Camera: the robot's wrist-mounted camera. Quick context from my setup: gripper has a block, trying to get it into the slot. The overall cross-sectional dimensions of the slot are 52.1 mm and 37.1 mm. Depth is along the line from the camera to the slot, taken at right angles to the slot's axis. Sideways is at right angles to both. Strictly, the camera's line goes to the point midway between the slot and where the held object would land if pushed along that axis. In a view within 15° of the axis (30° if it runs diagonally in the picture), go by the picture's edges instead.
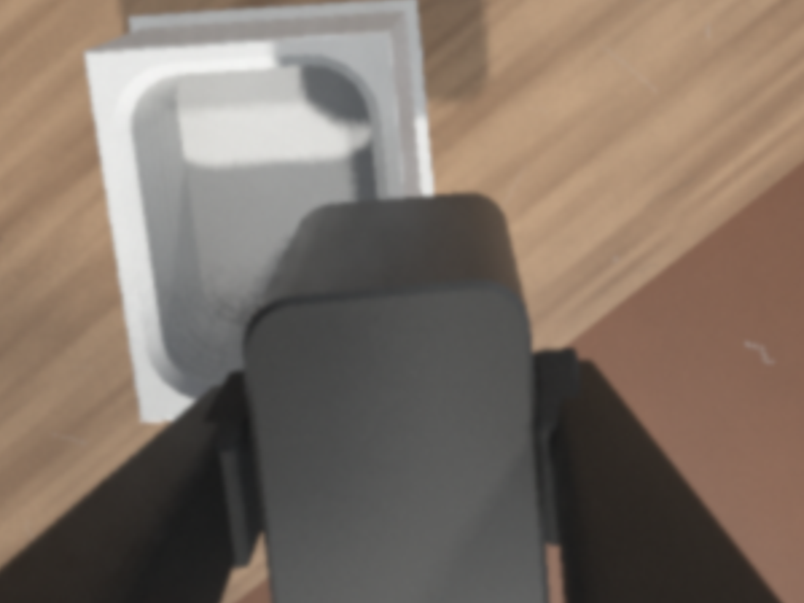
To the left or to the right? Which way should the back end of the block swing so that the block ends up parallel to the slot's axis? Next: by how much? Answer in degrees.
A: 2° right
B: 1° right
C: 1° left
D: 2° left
D
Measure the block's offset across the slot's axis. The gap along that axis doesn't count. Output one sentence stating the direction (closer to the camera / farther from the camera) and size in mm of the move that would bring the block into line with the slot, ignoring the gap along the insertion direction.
Move it 4 mm closer to the camera.
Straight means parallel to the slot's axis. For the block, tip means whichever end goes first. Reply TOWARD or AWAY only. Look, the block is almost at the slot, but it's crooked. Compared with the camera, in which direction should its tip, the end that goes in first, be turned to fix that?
TOWARD
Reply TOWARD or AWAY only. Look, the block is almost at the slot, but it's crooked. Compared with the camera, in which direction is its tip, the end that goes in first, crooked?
AWAY
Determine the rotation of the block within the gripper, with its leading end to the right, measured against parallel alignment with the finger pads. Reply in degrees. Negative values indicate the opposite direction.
-4
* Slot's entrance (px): (260, 234)
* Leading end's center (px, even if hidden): (412, 346)
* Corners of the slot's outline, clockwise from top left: (118, 79), (362, 63), (393, 379), (165, 395)
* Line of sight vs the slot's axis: 23°
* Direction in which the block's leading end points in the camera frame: [-0.08, -0.15, 0.98]
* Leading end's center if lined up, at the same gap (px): (245, 257)
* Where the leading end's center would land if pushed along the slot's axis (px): (417, 318)
